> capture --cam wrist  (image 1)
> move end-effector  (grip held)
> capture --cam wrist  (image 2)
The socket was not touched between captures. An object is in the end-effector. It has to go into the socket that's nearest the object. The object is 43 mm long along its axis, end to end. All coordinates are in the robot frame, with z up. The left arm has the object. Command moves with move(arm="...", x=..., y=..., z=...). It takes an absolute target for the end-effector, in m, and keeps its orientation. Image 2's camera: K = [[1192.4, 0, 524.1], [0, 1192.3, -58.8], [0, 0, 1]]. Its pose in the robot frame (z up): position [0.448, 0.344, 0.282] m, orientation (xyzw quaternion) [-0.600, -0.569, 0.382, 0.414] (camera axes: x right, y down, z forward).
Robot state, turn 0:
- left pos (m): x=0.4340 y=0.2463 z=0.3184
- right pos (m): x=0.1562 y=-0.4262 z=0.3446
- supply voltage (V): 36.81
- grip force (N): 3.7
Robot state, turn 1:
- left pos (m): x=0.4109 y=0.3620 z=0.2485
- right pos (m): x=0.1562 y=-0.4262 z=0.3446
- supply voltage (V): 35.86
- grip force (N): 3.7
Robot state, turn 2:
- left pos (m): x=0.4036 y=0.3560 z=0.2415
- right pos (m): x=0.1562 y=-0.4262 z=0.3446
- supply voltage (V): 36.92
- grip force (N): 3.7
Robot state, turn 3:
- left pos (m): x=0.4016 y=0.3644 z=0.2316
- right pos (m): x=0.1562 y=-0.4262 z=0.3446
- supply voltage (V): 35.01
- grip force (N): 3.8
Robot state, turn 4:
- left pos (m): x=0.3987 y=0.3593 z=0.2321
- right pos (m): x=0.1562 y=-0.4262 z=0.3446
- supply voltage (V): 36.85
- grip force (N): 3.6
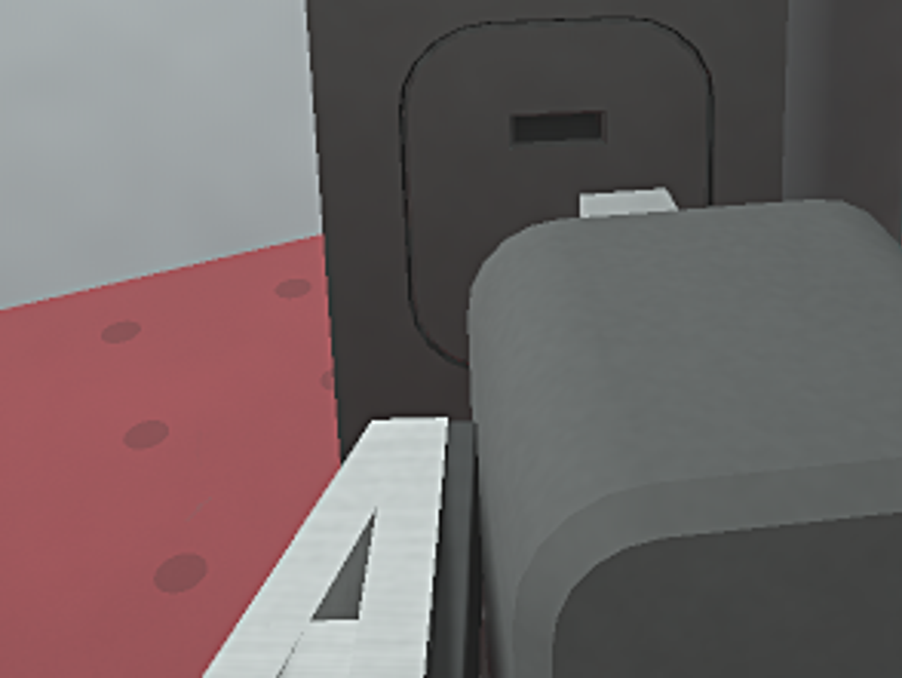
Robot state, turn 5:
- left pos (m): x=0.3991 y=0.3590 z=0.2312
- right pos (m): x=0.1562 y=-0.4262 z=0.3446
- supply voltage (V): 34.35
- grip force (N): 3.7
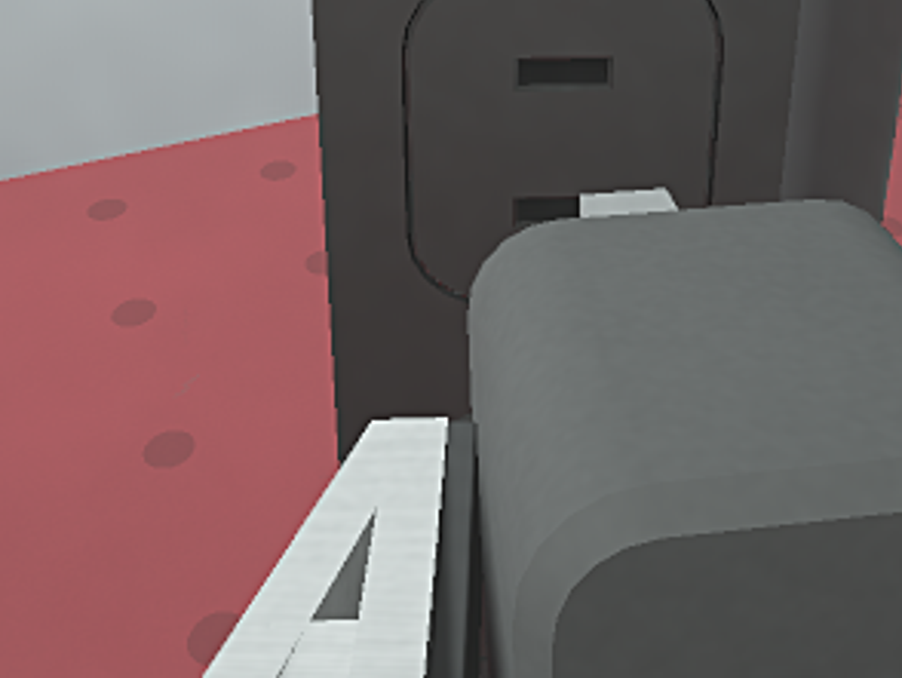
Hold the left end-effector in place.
move(arm="left", x=0.3991, y=0.3590, z=0.2312)
